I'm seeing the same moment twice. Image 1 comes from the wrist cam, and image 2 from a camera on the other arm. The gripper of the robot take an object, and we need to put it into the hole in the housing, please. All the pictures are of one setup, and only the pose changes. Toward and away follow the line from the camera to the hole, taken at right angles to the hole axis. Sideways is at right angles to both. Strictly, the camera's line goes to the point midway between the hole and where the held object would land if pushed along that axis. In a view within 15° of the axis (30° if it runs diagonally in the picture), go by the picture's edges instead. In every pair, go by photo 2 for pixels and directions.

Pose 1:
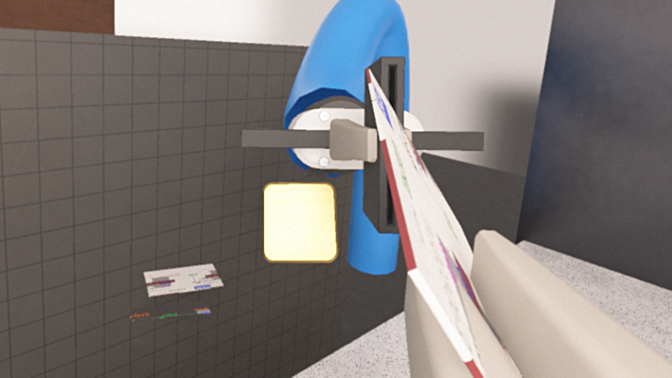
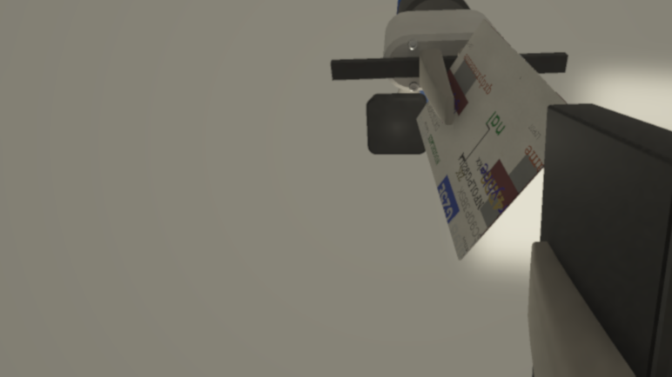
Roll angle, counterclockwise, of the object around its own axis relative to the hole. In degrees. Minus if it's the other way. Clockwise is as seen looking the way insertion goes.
31
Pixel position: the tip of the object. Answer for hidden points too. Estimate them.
[515, 197]
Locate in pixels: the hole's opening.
[559, 256]

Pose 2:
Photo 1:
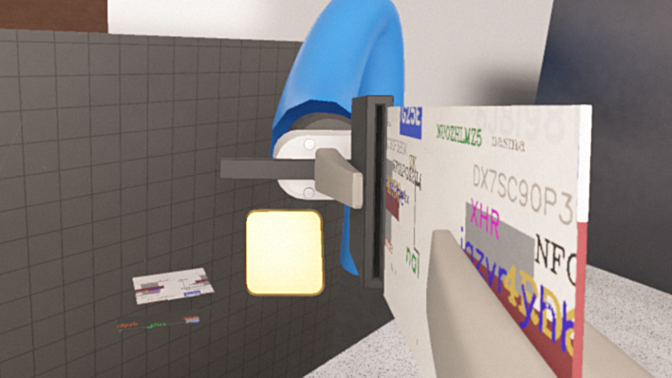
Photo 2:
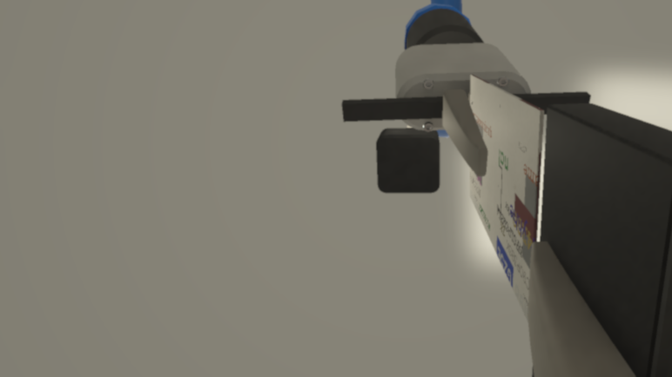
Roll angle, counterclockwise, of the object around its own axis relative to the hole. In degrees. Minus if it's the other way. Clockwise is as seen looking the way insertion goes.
0
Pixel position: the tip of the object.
[536, 225]
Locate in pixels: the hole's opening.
[559, 256]
